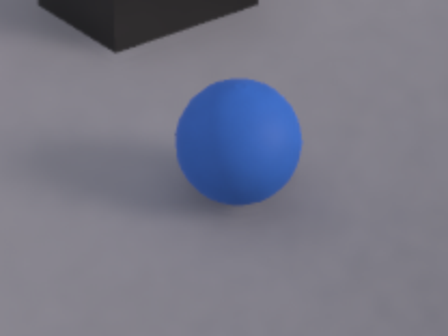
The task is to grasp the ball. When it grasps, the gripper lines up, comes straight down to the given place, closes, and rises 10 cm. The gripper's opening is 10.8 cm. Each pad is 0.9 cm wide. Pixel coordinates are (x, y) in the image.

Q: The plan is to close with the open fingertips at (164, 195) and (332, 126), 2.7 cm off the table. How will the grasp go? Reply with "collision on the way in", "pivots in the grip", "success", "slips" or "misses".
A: success
